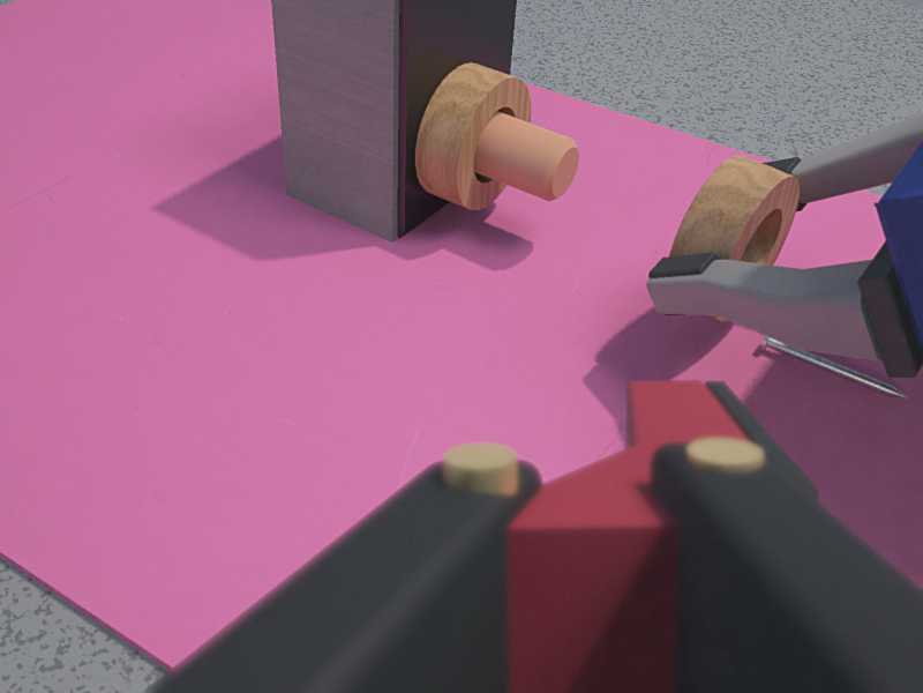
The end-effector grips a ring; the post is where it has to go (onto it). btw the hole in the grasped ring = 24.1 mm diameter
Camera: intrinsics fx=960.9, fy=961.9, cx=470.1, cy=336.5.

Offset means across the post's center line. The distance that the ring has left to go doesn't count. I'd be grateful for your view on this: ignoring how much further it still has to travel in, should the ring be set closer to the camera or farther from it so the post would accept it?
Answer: farther

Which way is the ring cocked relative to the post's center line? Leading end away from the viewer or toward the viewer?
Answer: Away

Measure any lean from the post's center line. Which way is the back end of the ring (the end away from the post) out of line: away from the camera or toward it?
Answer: Toward it
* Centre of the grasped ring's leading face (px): (707, 227)
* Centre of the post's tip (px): (565, 172)
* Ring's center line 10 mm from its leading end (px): (740, 242)
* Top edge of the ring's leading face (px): (743, 155)
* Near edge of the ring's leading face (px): (683, 217)
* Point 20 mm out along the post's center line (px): (626, 195)
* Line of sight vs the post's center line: 68°
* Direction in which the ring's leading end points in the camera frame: [-0.76, -0.45, 0.46]
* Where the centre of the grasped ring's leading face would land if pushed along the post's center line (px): (559, 170)
